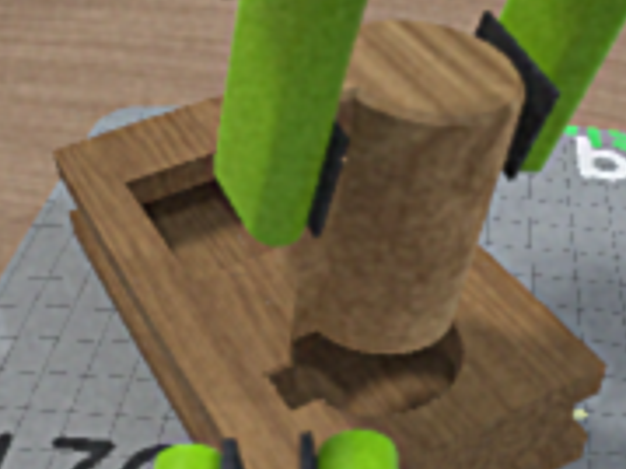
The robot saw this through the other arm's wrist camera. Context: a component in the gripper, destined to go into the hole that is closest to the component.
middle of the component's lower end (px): [374, 297]
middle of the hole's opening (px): [376, 349]
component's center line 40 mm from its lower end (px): [418, 104]
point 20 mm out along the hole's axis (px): [376, 264]
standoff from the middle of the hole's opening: 12.1 mm
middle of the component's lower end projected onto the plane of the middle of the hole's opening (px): [374, 347]
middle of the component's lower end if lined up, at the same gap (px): [376, 299]
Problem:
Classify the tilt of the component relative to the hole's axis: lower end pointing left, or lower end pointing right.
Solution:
left
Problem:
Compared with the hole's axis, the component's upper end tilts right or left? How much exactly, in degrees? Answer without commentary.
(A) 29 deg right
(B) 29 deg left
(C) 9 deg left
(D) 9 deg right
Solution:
D
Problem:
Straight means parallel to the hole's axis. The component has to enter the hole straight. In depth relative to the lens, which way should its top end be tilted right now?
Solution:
Away from the lens
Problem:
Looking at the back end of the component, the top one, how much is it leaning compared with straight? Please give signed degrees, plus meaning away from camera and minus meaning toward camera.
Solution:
-4°
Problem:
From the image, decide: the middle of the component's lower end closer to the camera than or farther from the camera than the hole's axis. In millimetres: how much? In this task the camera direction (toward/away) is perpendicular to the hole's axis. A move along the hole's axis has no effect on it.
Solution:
farther, 0.7 mm
